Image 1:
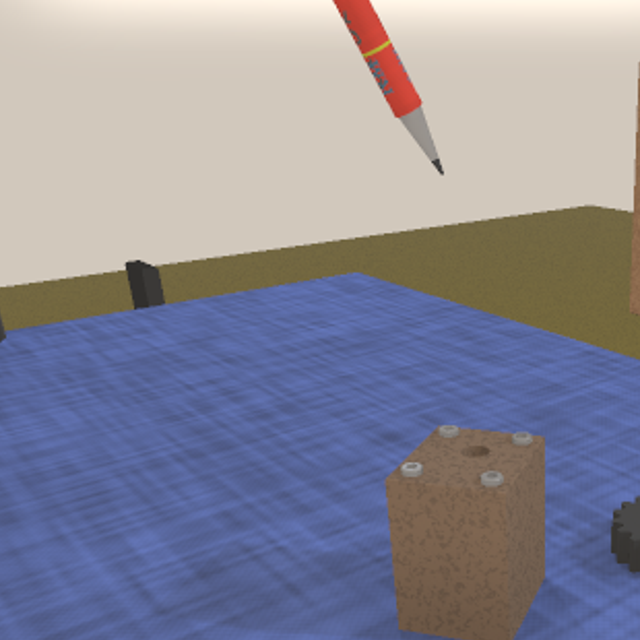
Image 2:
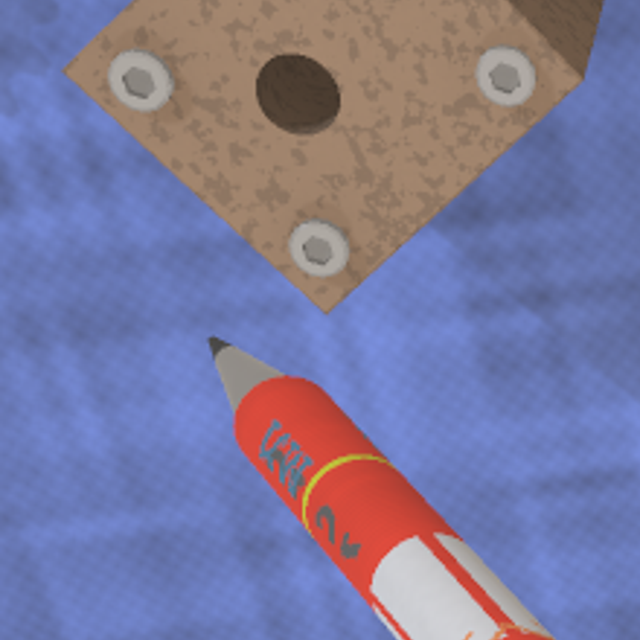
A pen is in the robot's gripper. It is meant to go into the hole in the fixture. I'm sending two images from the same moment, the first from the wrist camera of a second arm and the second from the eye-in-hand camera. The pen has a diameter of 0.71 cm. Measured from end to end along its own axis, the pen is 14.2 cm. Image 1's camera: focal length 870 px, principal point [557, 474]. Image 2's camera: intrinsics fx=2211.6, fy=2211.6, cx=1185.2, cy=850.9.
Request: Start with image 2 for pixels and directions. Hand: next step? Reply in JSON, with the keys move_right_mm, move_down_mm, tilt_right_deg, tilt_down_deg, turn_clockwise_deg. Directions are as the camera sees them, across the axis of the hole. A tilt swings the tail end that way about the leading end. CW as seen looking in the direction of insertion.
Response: {"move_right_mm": -6.1, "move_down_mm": 0.0, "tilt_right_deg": -27, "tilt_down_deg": -5, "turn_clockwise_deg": 0}
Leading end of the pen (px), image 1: [442, 174]
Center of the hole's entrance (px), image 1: [475, 451]
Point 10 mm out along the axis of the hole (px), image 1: [474, 418]
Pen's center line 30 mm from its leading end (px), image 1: [378, 52]
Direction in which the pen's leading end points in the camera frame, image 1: [0.40, 0.71, 0.58]
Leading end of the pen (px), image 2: [212, 340]
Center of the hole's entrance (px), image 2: [298, 94]
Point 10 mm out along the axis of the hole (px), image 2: [281, 119]
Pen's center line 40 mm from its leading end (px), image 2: [407, 562]
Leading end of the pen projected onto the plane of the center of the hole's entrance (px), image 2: [358, 92]
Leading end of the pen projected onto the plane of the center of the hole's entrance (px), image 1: [457, 456]
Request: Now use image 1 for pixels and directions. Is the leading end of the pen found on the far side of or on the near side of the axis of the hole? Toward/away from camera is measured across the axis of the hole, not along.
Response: Near side
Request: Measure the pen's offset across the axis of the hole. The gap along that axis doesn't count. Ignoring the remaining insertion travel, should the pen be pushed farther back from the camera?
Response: Yes.
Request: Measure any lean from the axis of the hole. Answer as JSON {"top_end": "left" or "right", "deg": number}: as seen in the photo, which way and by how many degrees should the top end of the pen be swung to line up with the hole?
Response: {"top_end": "right", "deg": 25}
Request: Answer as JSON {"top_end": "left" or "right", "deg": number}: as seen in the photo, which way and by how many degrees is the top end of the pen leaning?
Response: {"top_end": "left", "deg": 25}
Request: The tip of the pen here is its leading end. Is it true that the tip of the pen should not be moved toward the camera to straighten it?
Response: No
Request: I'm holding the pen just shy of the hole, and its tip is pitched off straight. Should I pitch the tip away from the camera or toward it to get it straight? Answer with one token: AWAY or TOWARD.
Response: TOWARD
